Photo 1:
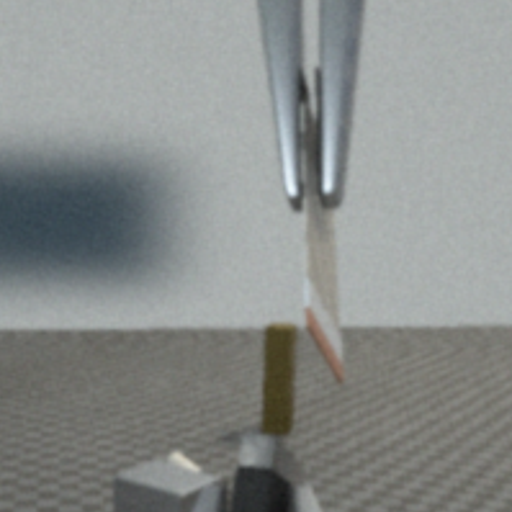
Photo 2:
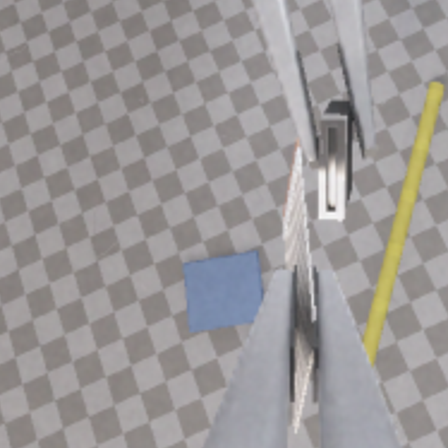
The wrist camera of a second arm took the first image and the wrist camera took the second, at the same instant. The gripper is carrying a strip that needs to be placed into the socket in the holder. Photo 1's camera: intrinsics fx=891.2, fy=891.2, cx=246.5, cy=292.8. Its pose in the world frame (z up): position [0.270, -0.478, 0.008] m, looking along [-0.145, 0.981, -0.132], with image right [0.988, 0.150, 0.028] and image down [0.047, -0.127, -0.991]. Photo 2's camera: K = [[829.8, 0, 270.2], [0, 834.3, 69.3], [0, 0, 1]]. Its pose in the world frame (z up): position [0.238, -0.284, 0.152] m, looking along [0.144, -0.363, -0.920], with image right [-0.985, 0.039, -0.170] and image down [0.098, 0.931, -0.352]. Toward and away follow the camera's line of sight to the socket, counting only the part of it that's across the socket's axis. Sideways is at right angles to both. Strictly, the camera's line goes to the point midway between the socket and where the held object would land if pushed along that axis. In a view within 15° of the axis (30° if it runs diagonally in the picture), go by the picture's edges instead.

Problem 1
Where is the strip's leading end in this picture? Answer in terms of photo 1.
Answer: (325, 356)

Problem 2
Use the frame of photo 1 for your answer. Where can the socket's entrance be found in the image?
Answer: (275, 451)

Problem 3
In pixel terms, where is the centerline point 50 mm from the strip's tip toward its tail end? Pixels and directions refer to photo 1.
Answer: (317, 155)

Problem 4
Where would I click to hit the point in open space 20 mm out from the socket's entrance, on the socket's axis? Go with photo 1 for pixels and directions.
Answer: (290, 340)

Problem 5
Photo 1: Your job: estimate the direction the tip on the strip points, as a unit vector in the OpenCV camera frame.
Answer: [-0.02, 0.78, -0.62]

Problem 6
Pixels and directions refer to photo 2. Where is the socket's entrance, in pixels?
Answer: (331, 169)

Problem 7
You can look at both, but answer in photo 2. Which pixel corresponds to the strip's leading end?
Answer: (290, 176)

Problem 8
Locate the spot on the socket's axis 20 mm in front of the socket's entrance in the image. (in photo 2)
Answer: (321, 195)

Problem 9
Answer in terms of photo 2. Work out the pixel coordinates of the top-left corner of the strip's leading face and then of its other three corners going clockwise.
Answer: (296, 139), (299, 139), (285, 212), (282, 212)

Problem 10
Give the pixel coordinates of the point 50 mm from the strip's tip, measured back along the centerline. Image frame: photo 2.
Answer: (302, 339)

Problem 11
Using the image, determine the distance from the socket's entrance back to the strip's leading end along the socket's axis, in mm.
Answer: 16.5 mm

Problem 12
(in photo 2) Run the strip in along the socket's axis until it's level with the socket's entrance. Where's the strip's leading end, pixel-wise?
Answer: (301, 157)

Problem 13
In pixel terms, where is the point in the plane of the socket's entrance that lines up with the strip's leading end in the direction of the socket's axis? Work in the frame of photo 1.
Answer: (314, 452)

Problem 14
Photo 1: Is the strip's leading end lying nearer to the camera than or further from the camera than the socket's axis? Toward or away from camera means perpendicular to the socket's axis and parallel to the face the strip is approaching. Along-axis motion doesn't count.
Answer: nearer

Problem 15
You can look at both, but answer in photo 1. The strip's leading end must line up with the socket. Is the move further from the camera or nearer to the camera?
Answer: further

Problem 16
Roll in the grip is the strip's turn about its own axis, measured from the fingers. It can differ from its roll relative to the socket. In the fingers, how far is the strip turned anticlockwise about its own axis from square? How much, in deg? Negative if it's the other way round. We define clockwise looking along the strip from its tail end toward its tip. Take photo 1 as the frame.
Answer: -9.0

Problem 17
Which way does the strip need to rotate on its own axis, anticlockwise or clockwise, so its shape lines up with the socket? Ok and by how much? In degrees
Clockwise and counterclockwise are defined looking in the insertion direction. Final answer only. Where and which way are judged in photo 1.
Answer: anticlockwise, 9.6°

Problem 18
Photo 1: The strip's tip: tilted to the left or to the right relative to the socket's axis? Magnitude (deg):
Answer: right, 7.2°

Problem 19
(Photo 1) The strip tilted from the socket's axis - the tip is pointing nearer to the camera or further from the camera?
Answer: nearer

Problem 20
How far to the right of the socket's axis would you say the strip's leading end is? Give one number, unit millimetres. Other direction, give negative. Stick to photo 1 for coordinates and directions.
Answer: 6.4

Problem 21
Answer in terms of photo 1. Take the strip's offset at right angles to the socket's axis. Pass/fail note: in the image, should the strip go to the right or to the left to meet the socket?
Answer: To the left

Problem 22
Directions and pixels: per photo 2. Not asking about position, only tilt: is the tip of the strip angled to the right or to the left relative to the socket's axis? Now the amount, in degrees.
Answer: left, 16.1°

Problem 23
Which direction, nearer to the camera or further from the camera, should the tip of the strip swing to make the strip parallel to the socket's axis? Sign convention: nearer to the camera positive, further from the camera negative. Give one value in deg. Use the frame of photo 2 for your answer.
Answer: -9.8
